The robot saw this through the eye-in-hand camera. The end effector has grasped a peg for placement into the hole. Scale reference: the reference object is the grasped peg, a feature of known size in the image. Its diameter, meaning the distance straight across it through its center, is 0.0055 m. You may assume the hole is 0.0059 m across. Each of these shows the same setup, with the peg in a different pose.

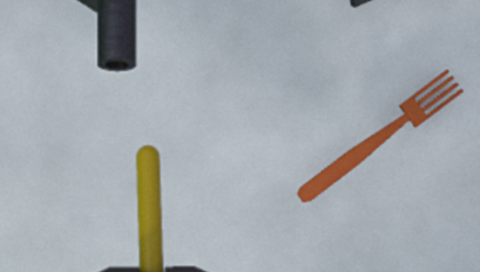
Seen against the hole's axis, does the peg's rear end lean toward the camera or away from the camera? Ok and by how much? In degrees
2.4° toward

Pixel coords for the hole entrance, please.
[116, 65]

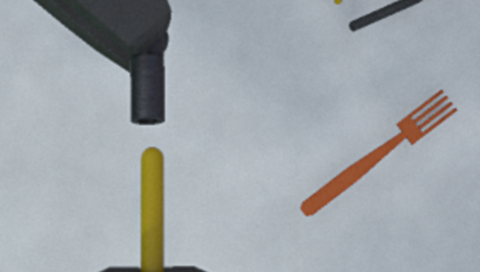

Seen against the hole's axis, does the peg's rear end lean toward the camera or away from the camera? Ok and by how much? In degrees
8.5° toward

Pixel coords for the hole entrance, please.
[147, 121]
